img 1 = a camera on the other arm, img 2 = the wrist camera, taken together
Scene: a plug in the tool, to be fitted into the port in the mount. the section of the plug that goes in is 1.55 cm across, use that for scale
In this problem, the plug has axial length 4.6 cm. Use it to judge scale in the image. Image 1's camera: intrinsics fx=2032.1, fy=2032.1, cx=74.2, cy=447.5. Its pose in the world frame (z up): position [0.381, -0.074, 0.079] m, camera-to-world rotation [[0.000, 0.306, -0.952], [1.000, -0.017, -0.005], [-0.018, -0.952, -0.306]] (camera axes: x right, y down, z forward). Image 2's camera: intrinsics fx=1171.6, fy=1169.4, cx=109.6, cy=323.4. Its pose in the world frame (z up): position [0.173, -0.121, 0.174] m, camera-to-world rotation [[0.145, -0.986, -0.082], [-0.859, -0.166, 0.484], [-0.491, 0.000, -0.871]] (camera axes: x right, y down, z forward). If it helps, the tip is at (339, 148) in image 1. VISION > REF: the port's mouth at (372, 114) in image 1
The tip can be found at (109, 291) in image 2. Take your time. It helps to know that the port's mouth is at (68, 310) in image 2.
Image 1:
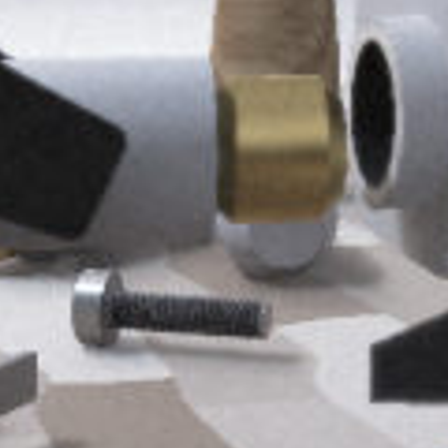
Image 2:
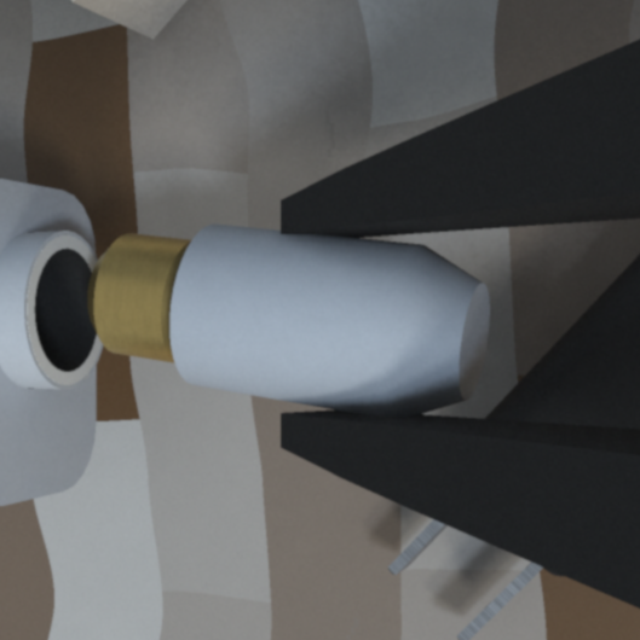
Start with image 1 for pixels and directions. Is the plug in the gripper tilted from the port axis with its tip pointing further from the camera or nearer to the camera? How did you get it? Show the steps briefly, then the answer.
If it were straight, the plug would be seen about 73° from end-on
It's seen about 81° from end-on
Its tail end leans 81 - 73 = 8° further from the camera, so its tip points nearer to the camera
Final answer: Nearer

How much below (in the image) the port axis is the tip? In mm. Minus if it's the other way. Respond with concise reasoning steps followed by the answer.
Tip at (339, 148), port at (372, 114)
Gap along the axis ≈ 4.4 mm
Pushed straight in, it lands at (378, 146)
Its miss has a component of 32.2 px toward the bottom of the picture
Scale that way ≈ 9.45 px/mm
Offset = 32.2 / 9.45 = 3.4 mm
Final answer: 3.4

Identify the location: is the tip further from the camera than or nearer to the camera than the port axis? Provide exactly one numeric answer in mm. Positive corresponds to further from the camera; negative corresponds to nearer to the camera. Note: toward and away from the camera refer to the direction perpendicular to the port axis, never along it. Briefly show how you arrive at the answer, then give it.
Image 1: tip at (339, 148), port at (372, 114)
Image 2: tip at (109, 291), port at (68, 310)
Let g be the gap along the axis, d the offset away from image 1's camera, and s the offset downward in image 1
s ≈ 3.4 mm
In image 1 it looks 3.6 mm out along the axis: 0.95 g + 0.3 d = 3.6
In image 2 it looks -2.4 mm across the axis (down is positive): 0.99 d - 0.15 s = -2.4
Solving: g = 4.4 mm, d = -1.9 mm
Final answer: -1.9
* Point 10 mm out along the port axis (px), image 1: (282, 118)
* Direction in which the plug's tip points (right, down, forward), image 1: [1.00, -0.03, 0.03]
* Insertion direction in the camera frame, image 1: [0.99, -0.07, 0.15]
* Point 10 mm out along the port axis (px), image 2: (136, 309)
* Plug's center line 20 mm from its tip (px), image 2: (252, 311)
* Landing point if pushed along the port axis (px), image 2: (80, 291)

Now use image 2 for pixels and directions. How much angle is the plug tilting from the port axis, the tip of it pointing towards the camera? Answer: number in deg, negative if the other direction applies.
0
